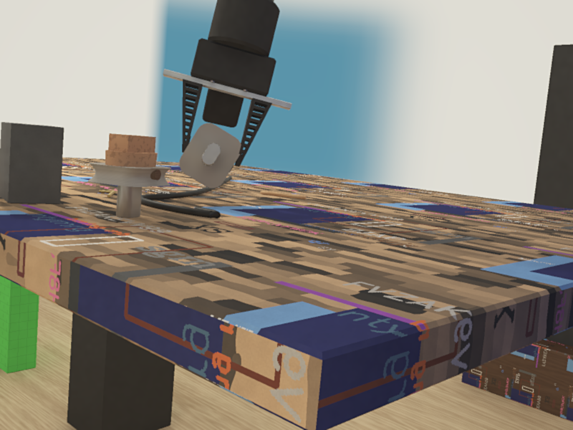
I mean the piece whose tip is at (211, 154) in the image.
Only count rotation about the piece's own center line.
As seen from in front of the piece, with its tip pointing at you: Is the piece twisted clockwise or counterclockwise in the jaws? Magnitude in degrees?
17.1 deg clockwise
